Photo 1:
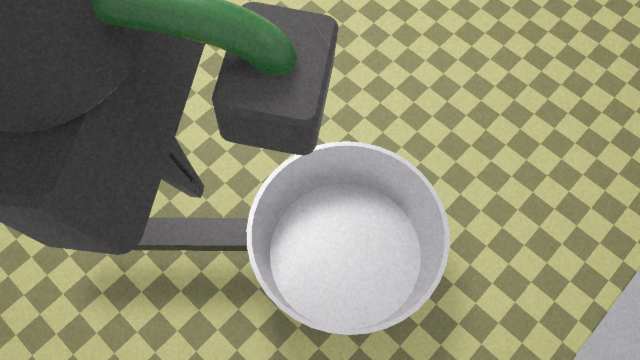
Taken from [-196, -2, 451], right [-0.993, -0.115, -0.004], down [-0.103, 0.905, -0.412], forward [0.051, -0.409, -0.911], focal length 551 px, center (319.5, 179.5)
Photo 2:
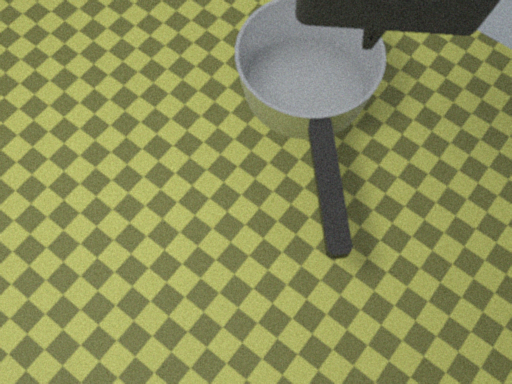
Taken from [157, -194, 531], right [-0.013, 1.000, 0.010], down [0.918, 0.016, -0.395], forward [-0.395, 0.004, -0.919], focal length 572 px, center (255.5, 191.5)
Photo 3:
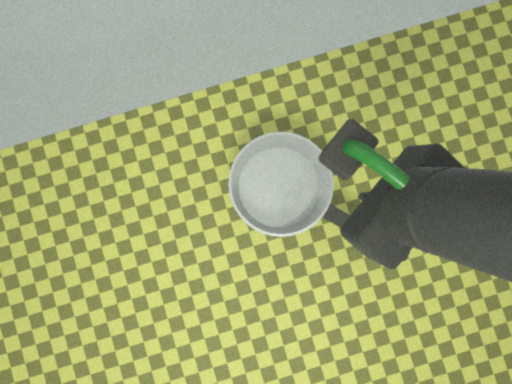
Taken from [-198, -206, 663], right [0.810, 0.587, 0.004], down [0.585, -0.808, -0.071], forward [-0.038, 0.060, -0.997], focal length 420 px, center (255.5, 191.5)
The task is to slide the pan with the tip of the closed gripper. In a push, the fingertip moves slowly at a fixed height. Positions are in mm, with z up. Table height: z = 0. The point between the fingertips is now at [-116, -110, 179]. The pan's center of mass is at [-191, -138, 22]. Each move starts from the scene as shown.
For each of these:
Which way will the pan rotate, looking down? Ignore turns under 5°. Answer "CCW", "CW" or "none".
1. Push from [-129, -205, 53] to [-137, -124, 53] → CCW
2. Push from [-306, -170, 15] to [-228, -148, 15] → none
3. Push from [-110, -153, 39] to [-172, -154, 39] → CW
